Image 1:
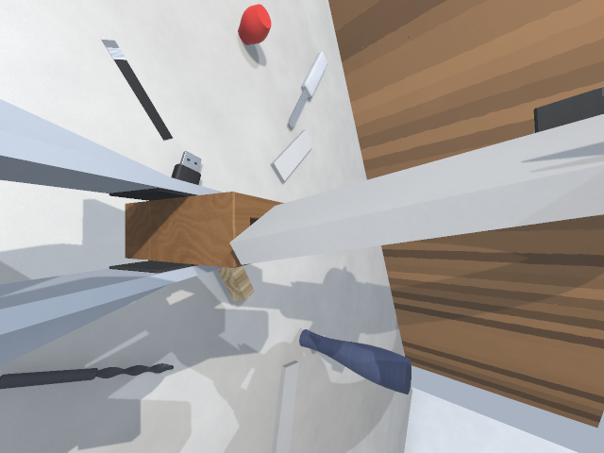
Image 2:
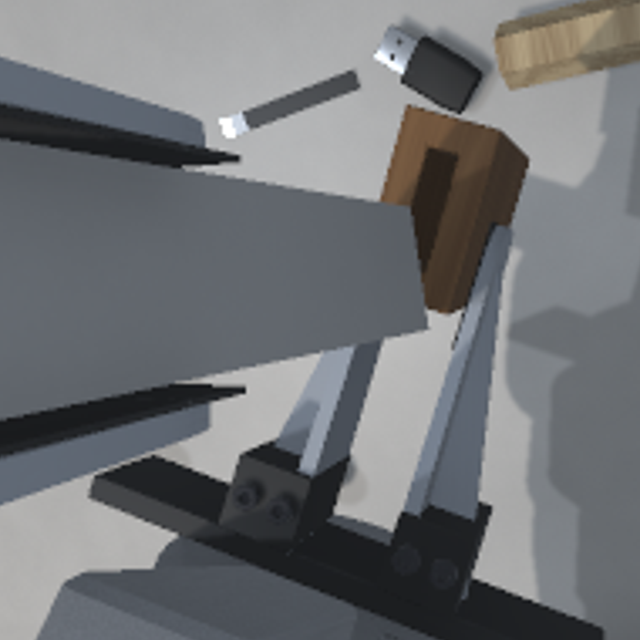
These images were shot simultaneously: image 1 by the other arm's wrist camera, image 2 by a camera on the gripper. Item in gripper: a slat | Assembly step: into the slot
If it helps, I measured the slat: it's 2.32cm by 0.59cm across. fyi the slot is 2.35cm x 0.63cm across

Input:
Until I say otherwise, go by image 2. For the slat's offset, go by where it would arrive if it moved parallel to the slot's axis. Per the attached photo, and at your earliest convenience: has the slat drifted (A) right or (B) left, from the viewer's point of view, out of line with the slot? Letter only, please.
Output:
B
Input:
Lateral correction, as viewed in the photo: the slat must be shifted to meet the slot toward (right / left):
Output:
Right
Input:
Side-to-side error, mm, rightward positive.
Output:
-3.1 mm
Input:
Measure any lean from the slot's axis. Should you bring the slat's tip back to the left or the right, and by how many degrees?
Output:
The left, 10°
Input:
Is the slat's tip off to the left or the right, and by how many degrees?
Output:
The right, 10°
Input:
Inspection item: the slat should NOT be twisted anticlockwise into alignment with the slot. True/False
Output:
True
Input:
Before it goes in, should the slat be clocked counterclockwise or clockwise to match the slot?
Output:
clockwise
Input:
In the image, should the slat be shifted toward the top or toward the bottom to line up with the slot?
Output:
Toward the top
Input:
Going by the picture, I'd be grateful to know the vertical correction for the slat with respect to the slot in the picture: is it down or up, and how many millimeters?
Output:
Up, 11.6 mm
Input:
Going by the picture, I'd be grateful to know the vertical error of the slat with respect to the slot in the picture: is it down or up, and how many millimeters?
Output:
Down, 11.6 mm
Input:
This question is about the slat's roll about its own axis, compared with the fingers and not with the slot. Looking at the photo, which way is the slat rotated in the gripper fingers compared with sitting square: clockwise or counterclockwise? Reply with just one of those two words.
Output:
counterclockwise
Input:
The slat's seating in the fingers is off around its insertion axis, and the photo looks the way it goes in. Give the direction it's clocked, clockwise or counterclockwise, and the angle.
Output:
counterclockwise, 8°
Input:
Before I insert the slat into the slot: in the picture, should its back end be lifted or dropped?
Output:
Dropped
